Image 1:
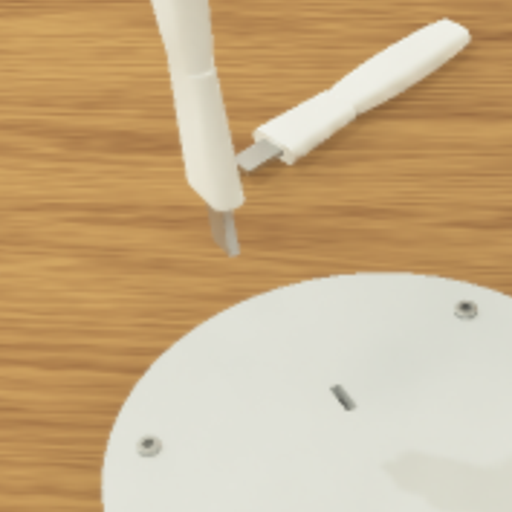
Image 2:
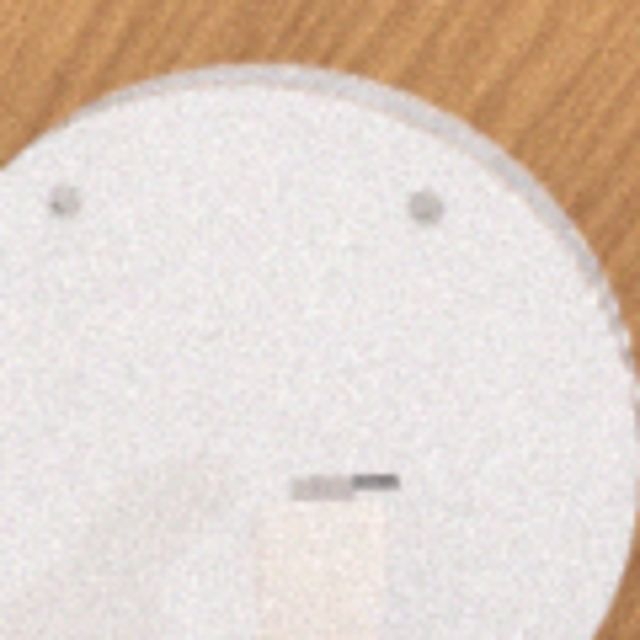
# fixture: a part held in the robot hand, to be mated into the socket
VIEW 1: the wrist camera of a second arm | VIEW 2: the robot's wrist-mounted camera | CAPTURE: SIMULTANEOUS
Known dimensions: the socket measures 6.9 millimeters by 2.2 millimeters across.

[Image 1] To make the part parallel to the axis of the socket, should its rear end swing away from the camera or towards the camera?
Towards
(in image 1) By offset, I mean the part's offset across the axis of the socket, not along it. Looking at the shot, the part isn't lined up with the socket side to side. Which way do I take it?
Right
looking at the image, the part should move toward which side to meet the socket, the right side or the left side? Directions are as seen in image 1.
the right side
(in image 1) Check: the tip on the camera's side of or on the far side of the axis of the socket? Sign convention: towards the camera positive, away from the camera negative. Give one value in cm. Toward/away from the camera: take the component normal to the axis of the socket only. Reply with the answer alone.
+0.63
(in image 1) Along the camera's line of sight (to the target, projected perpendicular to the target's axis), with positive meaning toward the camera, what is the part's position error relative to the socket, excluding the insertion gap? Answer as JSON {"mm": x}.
{"mm": 6.3}
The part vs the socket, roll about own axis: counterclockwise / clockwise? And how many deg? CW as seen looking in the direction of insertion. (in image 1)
0.0°
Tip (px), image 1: (226, 246)
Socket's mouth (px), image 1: (343, 397)
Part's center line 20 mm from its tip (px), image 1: (204, 131)
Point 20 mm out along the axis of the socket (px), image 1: (338, 316)
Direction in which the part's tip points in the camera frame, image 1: [0.14, 0.75, 0.65]
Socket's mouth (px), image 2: (371, 482)
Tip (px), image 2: (321, 483)
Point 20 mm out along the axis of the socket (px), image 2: (348, 550)
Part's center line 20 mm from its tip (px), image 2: (319, 567)
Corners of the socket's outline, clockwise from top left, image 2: (343, 473), (399, 475), (399, 492), (344, 490)
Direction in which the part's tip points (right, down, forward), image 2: [0.02, -0.29, 0.96]
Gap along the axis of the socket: 4.29 cm
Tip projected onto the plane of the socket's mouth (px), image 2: (376, 344)
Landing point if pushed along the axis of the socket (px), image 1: (252, 432)
